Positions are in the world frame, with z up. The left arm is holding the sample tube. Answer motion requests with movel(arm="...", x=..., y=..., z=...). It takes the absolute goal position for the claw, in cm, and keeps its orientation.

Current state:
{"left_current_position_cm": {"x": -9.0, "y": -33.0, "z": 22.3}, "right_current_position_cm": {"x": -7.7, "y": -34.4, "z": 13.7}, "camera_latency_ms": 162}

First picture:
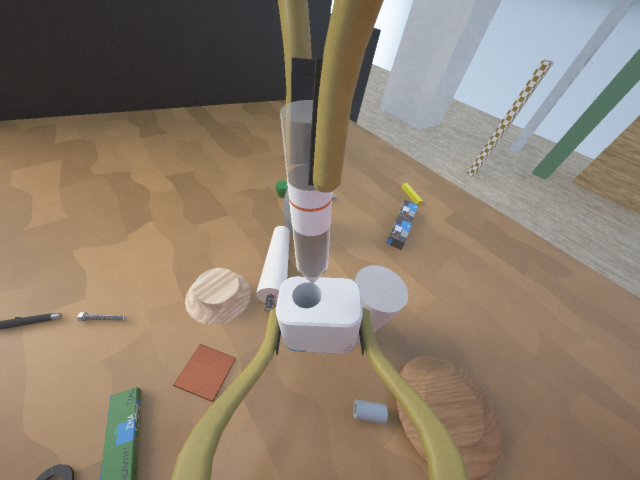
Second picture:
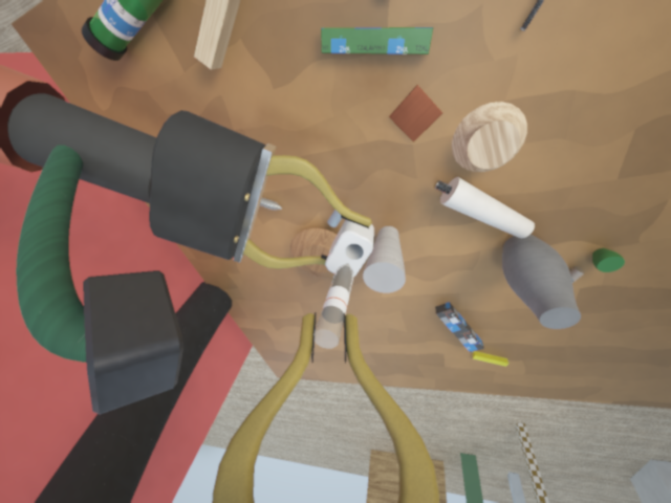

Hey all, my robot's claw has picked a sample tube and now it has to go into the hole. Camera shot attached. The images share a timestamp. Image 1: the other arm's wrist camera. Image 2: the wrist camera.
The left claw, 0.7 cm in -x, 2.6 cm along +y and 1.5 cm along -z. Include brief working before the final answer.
Now at {"x": -9.0, "y": -33.0, "z": 22.3}
Move by {"x": -0.7, "y": 2.6, "z": -1.5}
x: -9.0 - 0.7 = -9.7
y: -33.0 + 2.6 = -30.4
z: 22.3 - 1.5 = 20.8
Final answer: movel(arm="left", x=-9.7, y=-30.4, z=20.8)
